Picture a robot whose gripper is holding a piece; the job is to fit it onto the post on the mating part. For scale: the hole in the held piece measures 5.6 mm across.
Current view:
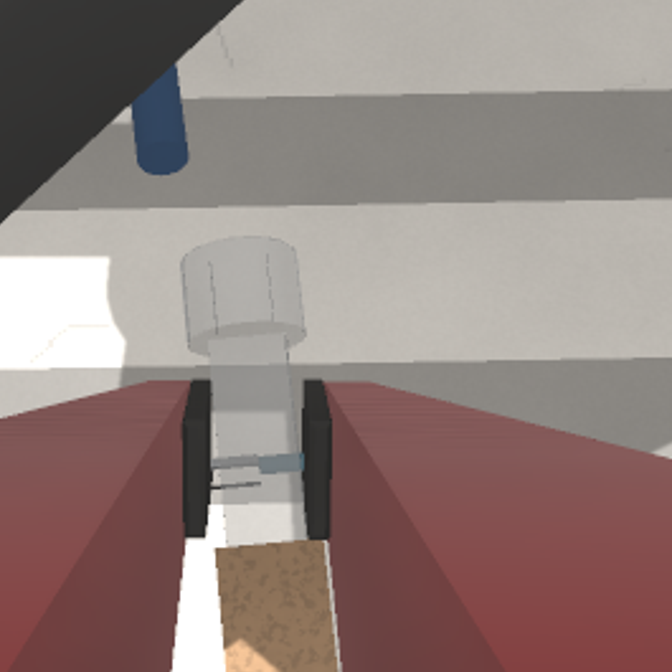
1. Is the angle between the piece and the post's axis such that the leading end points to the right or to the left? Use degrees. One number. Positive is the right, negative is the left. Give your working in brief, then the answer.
Leading end at [238, 257]
30 mm back along its center line: [269, 566]
If it were straight, that would be at [281, 545]
The difference has a component of 13.5 px to the left
At about 11.31 px/mm, that's 13.5 / 11.31 = 1.2 mm
Its tail end leans asin(1.2 / 30) = 2° that way, so its leading end points to the right
Answer: 2
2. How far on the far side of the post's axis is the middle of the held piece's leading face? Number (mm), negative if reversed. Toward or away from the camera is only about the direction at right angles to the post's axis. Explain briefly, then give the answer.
Leading end at [238, 257], post at [163, 158]
Gap along the axis ≈ 11.8 mm
Pushed straight on, it lands at [223, 161]
Its miss has a component of 11.3 px further from the camera
Scale that way ≈ 6.54 px/mm
Offset = 11.3 / 6.54 = 1.7 mm
Answer: 1.7
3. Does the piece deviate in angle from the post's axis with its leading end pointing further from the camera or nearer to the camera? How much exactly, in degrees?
Nearer, 14 degrees
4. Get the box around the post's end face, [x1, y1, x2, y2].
[137, 141, 188, 175]
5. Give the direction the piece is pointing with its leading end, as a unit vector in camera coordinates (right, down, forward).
[-0.09, -0.97, 0.21]
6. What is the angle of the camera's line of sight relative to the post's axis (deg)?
50 degrees
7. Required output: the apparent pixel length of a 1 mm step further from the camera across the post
6.6
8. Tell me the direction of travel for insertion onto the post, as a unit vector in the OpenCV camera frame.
[-0.12, -0.89, 0.44]
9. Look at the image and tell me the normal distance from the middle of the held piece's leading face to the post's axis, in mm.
6.2 mm
